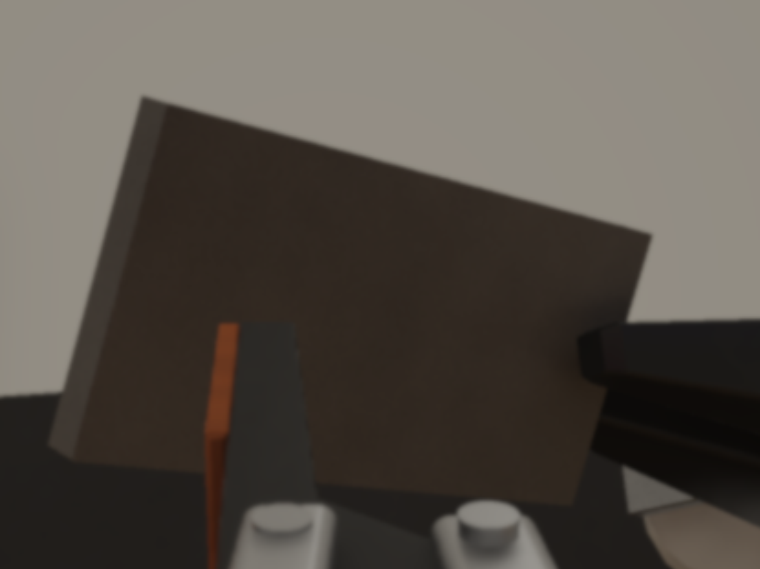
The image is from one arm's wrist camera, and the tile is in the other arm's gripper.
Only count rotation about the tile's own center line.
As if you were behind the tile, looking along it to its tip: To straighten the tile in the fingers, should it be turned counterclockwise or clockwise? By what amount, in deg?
30 degrees clockwise
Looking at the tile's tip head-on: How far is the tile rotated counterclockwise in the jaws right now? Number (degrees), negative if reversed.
-30
